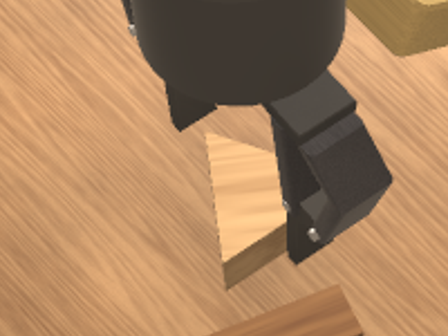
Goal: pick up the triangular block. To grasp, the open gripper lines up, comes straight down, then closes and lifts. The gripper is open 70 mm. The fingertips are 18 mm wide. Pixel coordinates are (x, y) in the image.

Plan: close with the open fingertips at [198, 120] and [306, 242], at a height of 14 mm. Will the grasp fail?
No
